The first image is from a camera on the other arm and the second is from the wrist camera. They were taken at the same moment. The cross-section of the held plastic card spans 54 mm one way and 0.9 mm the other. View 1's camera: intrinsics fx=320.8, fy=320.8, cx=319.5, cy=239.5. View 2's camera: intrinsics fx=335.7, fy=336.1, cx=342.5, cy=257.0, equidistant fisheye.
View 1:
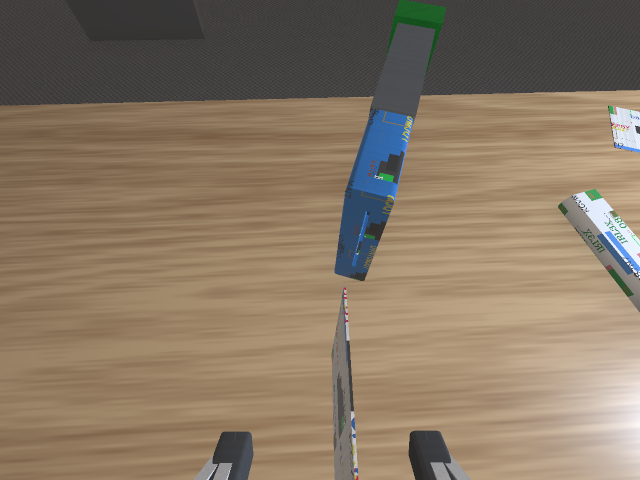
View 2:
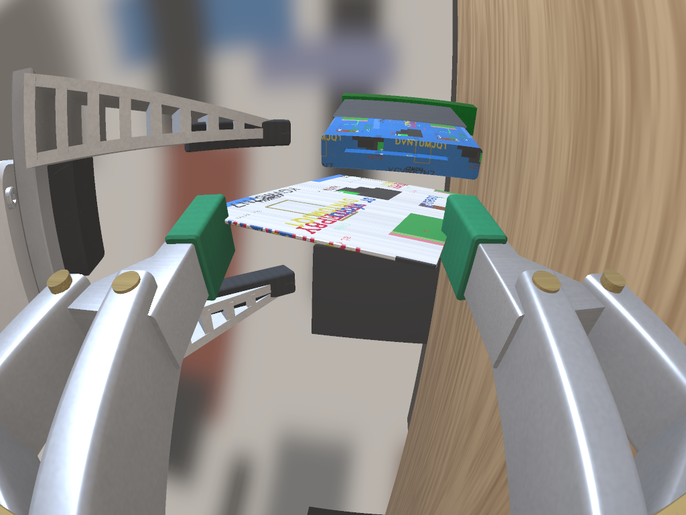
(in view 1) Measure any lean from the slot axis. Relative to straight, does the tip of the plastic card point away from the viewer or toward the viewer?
away

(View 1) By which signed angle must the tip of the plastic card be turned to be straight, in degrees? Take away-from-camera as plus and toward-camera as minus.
-16°

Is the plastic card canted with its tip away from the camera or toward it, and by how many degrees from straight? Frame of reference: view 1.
Tip away from the camera, 16°

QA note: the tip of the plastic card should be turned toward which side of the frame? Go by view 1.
Right

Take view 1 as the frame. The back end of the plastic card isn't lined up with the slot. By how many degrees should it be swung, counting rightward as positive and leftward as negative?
-16°

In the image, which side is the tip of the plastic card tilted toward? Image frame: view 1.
Left
